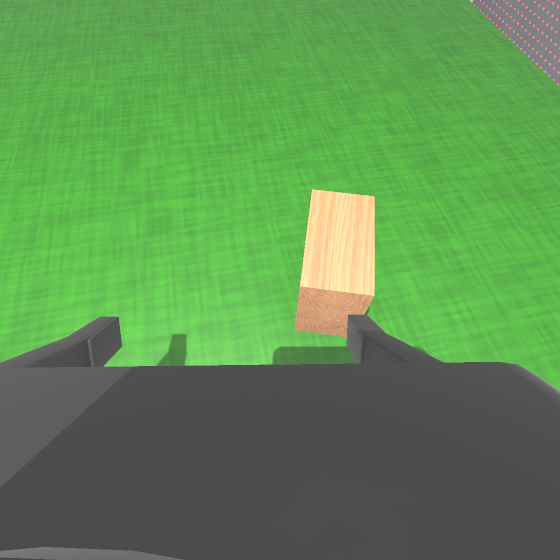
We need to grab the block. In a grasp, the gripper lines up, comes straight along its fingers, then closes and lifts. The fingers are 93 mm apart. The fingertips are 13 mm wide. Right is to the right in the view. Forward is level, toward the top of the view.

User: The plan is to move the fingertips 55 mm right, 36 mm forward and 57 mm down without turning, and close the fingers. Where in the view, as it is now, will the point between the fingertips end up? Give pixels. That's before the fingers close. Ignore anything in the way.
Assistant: (338, 312)

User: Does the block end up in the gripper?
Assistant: Yes
